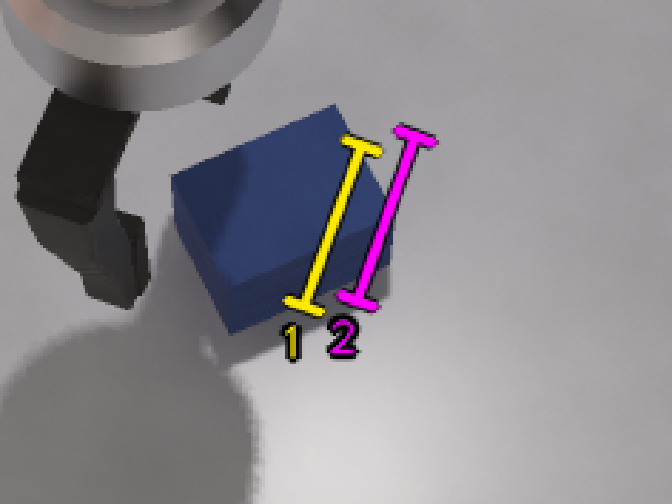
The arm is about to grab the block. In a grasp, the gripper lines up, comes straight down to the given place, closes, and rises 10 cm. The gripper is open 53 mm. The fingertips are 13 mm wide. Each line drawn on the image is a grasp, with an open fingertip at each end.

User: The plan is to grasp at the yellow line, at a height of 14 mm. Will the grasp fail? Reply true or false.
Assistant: true
